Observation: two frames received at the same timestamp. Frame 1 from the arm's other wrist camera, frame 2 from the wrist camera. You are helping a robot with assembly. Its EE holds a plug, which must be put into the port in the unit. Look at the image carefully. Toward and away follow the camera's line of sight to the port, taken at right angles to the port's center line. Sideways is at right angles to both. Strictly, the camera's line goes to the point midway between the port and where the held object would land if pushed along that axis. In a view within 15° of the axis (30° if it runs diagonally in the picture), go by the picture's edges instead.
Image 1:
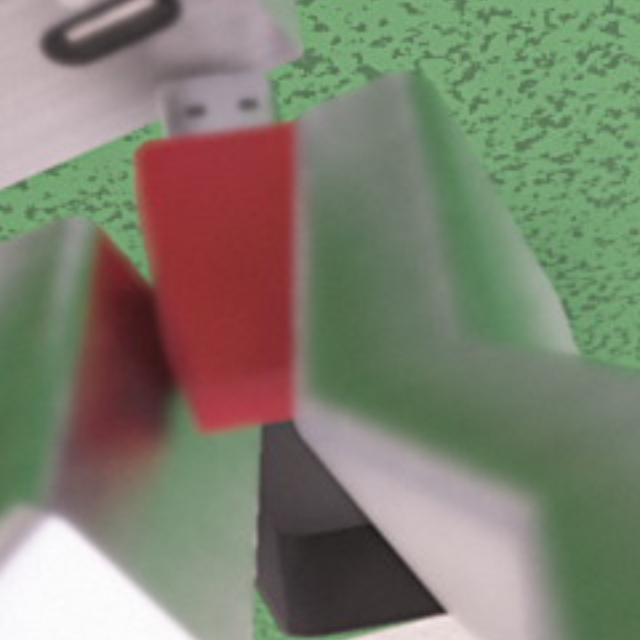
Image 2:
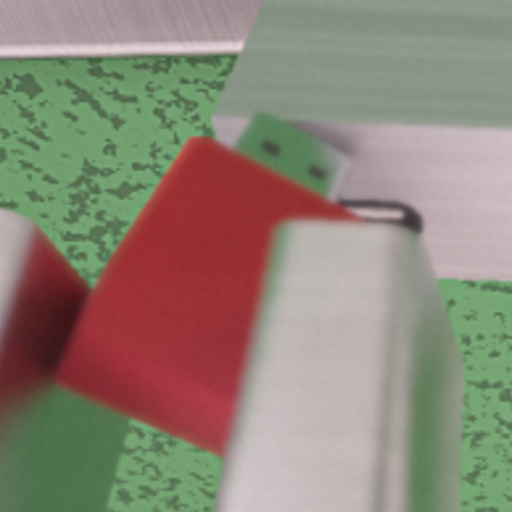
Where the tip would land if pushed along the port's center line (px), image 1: x=211, y=79
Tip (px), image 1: x=212, y=85
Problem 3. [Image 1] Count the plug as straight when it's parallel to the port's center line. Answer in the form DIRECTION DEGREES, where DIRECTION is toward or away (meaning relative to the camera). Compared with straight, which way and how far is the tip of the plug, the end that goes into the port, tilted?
away 2
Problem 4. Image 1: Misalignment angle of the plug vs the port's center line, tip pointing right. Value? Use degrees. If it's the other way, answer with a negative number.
-6
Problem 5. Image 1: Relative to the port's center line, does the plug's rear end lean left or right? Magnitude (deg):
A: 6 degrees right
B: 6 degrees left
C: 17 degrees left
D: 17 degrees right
A
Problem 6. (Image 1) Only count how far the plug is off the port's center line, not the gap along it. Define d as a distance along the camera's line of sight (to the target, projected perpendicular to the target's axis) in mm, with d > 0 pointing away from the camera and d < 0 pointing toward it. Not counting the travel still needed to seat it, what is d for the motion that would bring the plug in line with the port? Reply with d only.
-6.3
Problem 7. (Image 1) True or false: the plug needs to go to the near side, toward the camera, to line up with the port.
True
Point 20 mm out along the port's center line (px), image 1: x=127, y=282
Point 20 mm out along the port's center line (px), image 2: x=300, y=417
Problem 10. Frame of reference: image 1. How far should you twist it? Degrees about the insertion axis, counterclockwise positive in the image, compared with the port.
+32
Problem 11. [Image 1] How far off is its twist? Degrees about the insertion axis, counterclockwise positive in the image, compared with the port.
-32
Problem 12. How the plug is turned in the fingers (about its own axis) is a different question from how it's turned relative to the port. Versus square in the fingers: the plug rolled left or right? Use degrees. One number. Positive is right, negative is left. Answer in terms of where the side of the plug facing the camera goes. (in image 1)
32
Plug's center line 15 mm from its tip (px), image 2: x=226, y=281
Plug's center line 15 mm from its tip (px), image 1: x=257, y=254
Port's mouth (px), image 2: x=358, y=220
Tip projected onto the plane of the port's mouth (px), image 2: x=305, y=137
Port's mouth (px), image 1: x=110, y=27
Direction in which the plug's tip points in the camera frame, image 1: [-0.24, -0.77, 0.59]
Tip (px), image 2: x=303, y=142
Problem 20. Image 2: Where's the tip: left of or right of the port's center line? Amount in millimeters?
5.7 mm left
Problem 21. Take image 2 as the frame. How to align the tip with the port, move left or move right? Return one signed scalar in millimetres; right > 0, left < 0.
5.7
